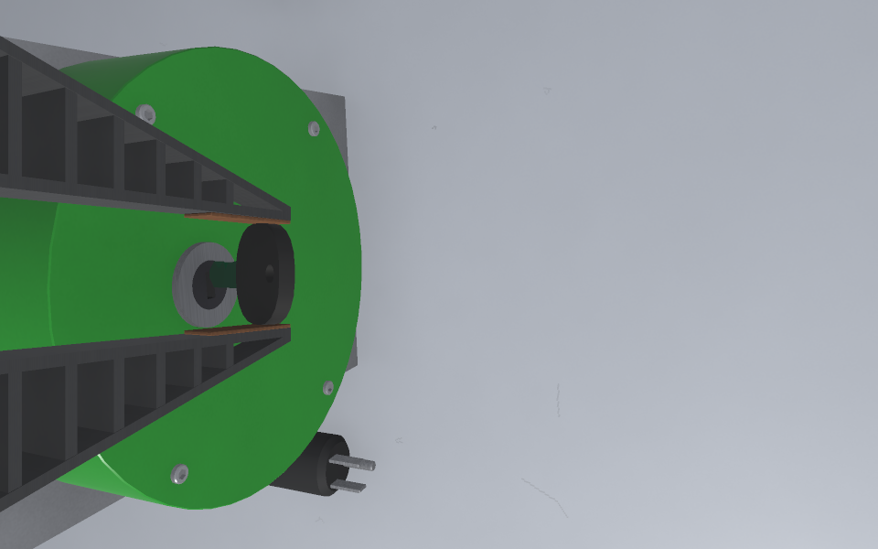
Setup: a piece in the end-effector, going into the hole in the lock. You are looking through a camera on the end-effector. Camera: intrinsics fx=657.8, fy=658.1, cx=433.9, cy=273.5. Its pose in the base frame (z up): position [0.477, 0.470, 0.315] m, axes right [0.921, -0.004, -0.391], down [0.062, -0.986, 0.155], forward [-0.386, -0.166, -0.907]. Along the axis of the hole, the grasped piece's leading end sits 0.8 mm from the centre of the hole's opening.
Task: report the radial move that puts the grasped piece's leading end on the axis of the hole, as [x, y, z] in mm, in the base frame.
[0.1, -2.7, 1.0]
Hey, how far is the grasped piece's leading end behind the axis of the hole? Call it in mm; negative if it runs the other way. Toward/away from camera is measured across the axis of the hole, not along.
0.5
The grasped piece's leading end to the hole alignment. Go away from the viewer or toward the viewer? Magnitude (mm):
toward, 0.5 mm
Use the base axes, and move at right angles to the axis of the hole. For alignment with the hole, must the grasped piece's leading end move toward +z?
yes
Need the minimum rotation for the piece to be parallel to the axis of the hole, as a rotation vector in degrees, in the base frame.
[-1, 27, -6]
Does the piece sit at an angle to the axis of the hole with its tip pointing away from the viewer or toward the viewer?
away
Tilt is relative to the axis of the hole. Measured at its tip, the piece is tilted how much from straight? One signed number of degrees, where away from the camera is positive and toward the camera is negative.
+28°
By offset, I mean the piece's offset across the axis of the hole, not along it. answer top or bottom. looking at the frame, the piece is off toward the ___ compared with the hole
top
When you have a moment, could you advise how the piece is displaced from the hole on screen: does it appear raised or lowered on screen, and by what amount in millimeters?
Raised, 2.9 mm
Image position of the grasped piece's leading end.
[214, 274]
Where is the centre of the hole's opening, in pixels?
[210, 284]
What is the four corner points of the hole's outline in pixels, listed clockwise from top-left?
[205, 272], [213, 270], [215, 297], [207, 299]
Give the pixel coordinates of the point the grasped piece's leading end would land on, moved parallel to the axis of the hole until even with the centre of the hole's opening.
[212, 273]
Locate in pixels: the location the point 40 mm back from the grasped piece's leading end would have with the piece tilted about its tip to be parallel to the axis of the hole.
[349, 280]
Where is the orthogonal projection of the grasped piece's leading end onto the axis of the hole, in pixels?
[212, 285]
